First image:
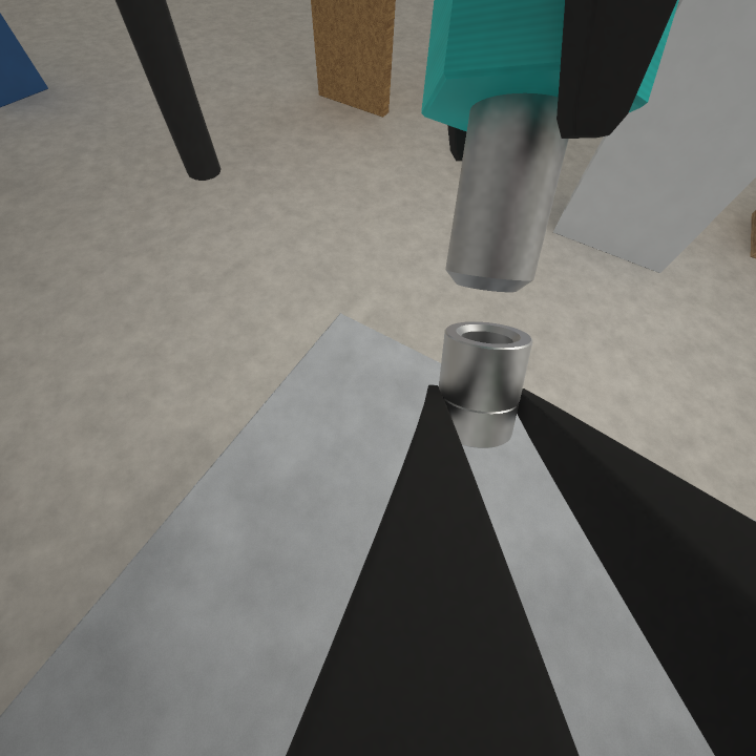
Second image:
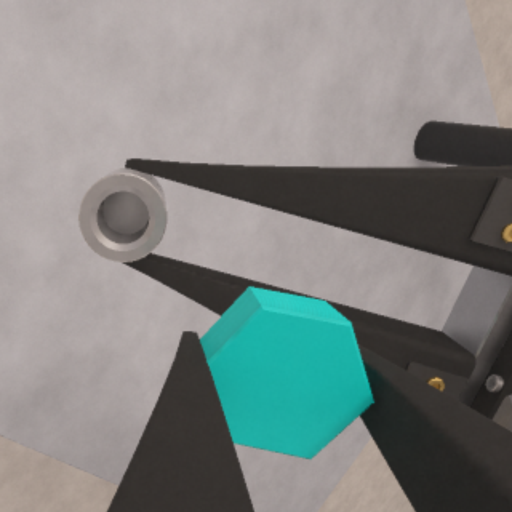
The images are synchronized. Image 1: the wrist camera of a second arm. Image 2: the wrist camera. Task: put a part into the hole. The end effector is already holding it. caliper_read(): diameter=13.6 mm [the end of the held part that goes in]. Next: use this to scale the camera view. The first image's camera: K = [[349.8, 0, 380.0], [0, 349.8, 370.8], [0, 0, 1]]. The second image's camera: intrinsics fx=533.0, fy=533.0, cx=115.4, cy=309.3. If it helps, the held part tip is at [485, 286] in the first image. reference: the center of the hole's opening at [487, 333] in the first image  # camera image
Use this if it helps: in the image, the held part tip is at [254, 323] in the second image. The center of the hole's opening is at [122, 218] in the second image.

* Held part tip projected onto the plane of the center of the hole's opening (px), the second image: [243, 300]
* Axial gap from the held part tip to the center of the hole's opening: 19.6 mm
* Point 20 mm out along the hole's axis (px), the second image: [116, 231]
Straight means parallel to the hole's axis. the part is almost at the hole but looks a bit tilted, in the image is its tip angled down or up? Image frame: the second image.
its tip is angled down.
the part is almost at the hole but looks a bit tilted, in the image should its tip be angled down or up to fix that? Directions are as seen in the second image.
its tip should be angled up.
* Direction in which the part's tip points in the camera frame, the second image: [0.12, -0.23, 0.97]
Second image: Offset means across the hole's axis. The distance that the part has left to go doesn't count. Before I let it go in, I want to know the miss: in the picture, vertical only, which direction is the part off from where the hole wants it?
Down
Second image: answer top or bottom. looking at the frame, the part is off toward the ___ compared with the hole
bottom
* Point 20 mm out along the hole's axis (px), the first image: [499, 259]
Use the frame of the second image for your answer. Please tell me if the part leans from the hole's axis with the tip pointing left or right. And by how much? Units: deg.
Right, 2 deg
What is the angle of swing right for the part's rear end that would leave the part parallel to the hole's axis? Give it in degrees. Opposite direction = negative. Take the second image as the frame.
2
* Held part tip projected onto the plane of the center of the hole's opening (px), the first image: [469, 395]
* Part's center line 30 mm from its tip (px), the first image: [532, 51]
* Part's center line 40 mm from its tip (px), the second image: [286, 384]
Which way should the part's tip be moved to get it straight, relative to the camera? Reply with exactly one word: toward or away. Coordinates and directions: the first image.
away
